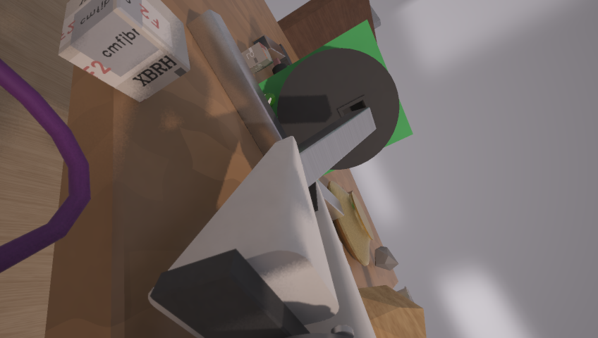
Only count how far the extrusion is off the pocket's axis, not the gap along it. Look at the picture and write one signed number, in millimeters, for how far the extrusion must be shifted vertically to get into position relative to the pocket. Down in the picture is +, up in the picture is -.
+2 mm
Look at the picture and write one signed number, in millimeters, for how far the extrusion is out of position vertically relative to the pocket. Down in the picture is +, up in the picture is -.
-2 mm
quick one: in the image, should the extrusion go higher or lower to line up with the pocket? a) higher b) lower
b
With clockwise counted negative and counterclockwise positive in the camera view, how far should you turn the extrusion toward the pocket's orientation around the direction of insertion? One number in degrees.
+5°
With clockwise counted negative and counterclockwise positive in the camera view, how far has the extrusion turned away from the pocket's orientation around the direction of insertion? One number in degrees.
-5°
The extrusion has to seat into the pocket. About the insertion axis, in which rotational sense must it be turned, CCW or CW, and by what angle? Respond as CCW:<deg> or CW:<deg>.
CCW:5
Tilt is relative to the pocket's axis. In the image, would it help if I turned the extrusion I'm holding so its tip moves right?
No
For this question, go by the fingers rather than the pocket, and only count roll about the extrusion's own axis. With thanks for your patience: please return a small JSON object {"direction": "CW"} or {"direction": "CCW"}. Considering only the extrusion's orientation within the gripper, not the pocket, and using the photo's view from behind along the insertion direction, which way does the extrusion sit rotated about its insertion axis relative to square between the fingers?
{"direction": "CCW"}
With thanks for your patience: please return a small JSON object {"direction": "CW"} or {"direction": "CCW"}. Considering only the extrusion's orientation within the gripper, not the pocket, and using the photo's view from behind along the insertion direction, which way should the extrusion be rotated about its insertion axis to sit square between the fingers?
{"direction": "CW"}
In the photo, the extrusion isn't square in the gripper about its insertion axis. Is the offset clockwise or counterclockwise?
Counterclockwise
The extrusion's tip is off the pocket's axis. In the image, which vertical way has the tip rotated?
Up
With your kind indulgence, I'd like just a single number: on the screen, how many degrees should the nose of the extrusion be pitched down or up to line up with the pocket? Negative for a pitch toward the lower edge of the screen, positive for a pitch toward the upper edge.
-8°
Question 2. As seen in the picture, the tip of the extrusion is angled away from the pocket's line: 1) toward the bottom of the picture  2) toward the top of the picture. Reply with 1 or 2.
2
